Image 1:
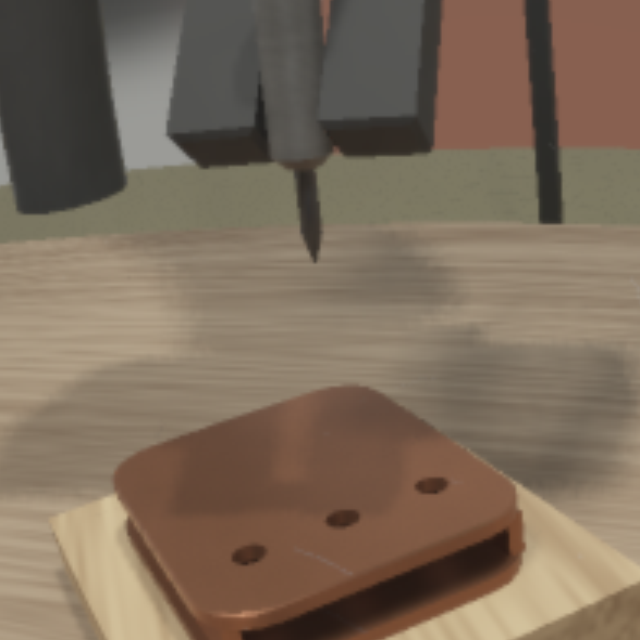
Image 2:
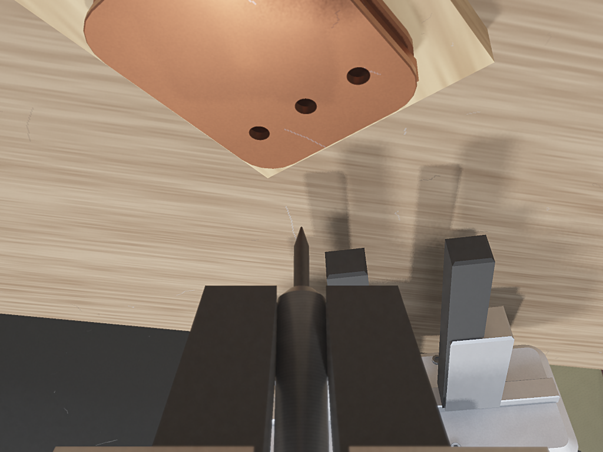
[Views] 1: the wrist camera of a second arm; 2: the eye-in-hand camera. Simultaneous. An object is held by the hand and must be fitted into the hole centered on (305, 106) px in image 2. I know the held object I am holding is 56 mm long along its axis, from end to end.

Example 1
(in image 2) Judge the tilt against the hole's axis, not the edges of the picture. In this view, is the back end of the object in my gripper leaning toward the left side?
No
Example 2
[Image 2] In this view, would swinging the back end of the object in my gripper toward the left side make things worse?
No
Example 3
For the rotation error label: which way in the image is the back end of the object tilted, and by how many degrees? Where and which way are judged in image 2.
Right, 2°
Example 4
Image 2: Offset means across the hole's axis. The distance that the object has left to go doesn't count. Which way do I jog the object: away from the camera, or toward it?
away
